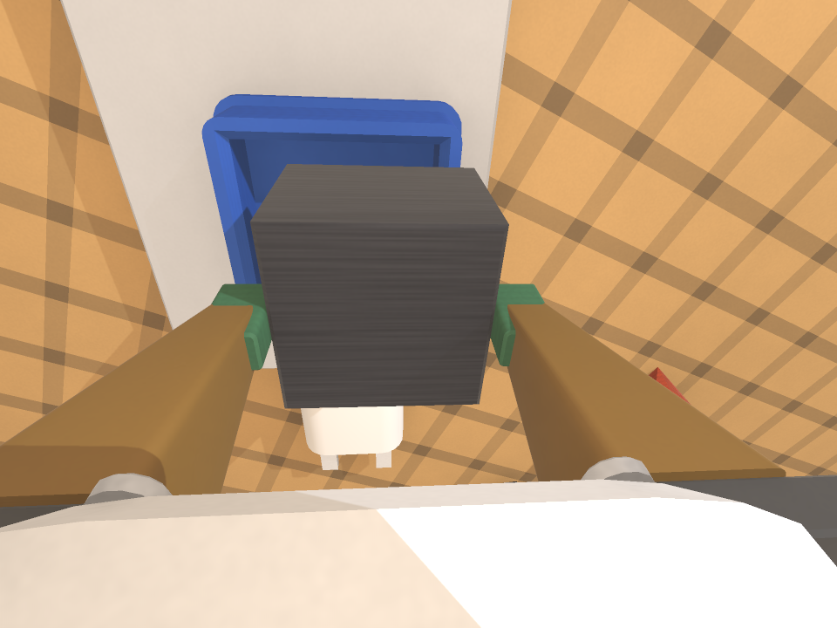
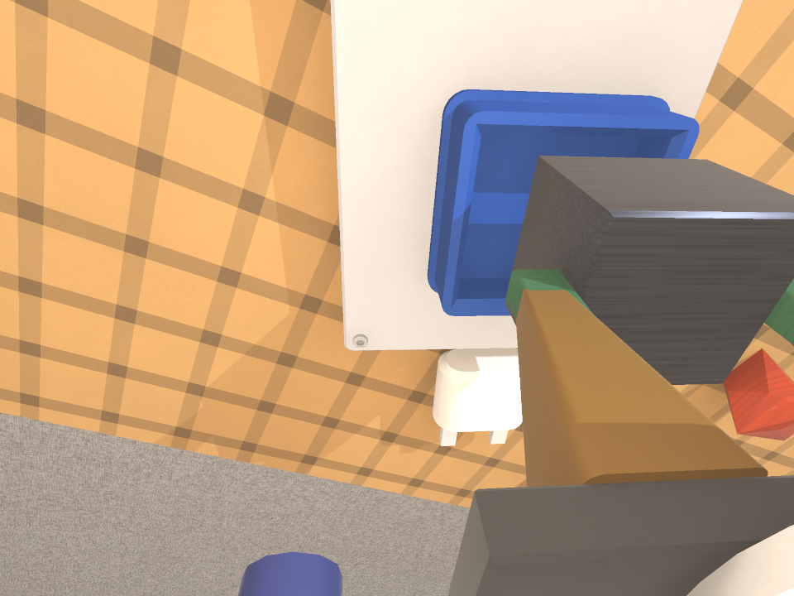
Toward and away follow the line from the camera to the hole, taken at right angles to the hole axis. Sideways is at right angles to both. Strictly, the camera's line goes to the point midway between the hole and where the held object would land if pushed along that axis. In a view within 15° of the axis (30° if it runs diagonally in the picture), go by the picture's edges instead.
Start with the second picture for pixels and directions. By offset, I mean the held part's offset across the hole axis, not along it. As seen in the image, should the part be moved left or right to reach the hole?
Left

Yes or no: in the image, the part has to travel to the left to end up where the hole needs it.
Yes

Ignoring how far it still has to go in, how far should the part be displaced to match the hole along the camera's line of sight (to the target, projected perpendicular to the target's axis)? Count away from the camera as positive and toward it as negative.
-8.4 mm

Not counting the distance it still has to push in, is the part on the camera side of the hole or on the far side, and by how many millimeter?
On the far side, 8.4 mm.

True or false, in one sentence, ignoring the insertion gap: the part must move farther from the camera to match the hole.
False, it must not move farther from the camera.
